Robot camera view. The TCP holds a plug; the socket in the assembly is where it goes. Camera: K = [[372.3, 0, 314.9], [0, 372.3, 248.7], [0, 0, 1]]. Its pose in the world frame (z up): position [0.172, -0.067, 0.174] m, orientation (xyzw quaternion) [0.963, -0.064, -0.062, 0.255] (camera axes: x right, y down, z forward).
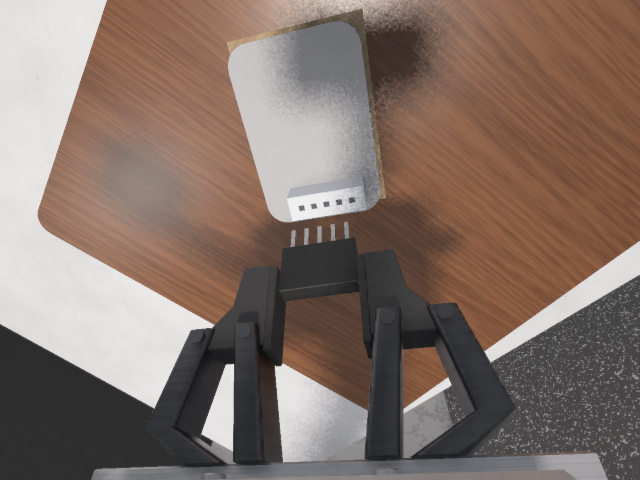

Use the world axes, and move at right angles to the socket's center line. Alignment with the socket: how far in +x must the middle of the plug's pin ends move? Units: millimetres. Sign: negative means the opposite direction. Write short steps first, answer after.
Move right ≈ 1.1 mm, along [0.96, -0.29, 0.00]
Move away from the camera ≈ -5.8 mm, along [-0.29, -0.96, 0.00]
x: 1.1 × 0.96 + -5.8 × -0.29 = 2.7 mm
Answer: +2.7
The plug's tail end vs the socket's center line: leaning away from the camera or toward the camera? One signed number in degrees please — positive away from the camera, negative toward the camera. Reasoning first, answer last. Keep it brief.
Leading end at (319, 227)
30 mm back along its center line: (320, 290)
If it were straight, that would be at (312, 270)
The difference has a component of 20.1 px away from the camera
At about 2.56 px/mm, that's 20.1 / 2.56 = 7.9 mm
Its tail end leans asin(7.9 / 30) = 15° that way, so its leading end points toward the camera
Answer: +15
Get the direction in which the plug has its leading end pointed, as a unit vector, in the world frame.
[-0.03, 0.28, -0.96]
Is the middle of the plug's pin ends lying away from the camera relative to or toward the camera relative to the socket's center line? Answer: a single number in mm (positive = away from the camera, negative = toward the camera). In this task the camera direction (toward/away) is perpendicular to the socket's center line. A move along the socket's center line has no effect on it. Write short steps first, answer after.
Leading end at (319, 227), socket at (326, 204)
Gap along the axis ≈ 9.5 mm
Pushed straight in, it lands at (321, 217)
Its miss has a component of 13.2 px away from the camera
Scale that way ≈ 2.29 px/mm
Offset = 13.2 / 2.29 = 5.8 mm
Answer: +5.8
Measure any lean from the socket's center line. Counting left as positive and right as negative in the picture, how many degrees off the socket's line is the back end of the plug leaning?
-7°
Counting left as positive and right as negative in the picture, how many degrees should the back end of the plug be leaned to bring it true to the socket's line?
7°
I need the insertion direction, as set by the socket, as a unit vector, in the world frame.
[0.00, 0.00, -1.00]
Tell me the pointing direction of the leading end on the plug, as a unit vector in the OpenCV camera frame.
[0.01, -0.72, 0.69]
